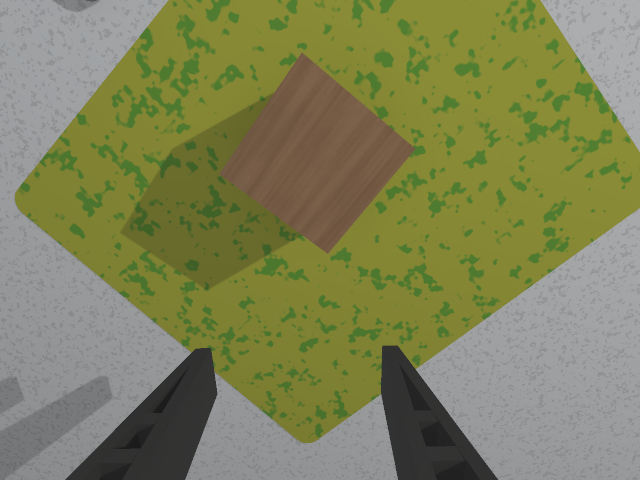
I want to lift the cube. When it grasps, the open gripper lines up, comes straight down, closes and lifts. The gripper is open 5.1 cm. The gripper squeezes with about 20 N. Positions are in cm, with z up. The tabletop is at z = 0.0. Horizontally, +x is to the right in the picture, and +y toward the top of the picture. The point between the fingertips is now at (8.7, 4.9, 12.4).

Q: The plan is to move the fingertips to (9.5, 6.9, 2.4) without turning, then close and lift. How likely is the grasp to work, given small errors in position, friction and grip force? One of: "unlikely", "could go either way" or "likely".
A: unlikely
